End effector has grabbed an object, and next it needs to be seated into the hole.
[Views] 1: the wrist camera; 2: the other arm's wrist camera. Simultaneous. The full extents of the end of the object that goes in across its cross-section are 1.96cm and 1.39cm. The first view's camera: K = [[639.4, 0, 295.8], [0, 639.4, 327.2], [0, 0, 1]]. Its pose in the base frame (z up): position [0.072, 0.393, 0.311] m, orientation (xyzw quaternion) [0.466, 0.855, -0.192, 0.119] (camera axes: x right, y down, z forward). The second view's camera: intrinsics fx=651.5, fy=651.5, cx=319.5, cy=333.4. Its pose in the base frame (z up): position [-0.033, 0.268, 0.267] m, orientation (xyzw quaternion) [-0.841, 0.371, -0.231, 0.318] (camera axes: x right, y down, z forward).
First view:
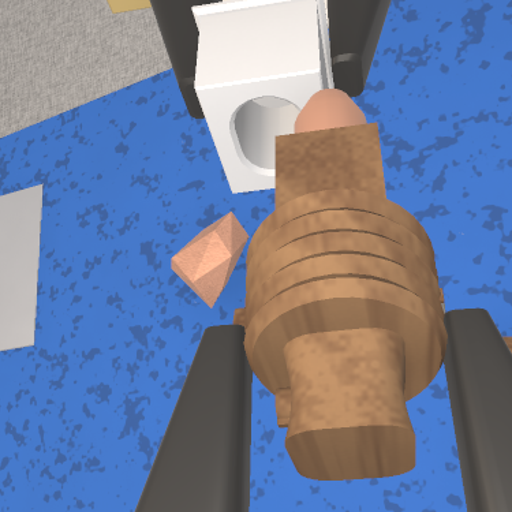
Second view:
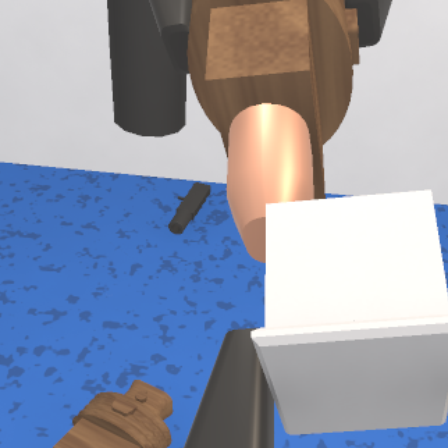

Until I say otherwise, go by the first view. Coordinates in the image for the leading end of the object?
(330, 113)
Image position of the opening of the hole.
(271, 139)
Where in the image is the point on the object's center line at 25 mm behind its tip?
(336, 210)
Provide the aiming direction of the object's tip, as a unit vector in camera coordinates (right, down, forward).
[-0.02, -0.86, 0.51]
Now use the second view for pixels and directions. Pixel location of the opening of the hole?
(352, 256)
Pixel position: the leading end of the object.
(271, 241)
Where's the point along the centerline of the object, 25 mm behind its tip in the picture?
(272, 132)
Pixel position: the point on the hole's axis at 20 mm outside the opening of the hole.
(345, 168)
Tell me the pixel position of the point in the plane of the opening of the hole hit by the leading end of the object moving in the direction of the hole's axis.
(271, 244)
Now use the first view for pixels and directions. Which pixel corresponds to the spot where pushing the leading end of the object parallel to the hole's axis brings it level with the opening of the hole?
(330, 111)
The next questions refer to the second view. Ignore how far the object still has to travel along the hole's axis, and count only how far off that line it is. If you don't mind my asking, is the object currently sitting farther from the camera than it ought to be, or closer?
closer
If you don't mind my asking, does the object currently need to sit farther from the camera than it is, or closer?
farther
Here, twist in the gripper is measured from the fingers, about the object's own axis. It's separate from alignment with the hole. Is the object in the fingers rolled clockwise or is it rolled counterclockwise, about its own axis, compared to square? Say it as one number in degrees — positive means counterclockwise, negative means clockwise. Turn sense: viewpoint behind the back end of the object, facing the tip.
3.4
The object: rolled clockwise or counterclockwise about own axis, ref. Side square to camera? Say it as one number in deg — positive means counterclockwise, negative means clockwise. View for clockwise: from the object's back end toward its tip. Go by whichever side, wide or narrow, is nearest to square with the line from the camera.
-8.9
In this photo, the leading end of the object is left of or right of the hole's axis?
left
